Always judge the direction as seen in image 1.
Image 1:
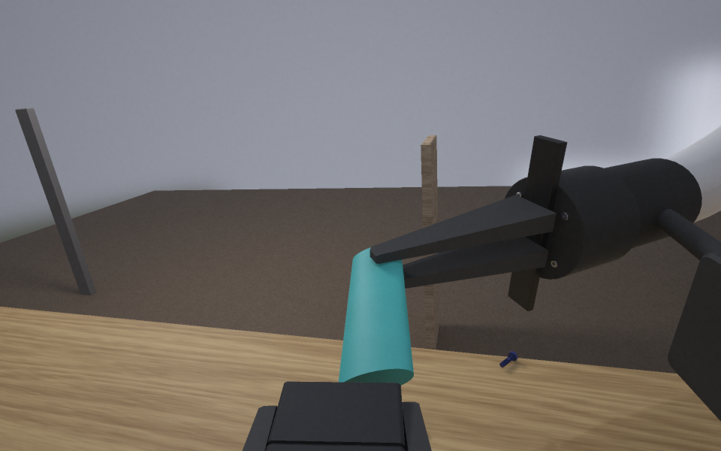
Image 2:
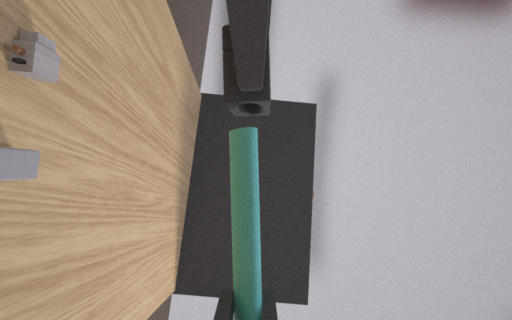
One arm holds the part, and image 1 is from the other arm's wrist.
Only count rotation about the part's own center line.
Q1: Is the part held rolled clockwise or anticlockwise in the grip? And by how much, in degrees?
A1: 18.6° anticlockwise
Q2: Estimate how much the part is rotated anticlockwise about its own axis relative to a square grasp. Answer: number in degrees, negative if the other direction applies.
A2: 18.6
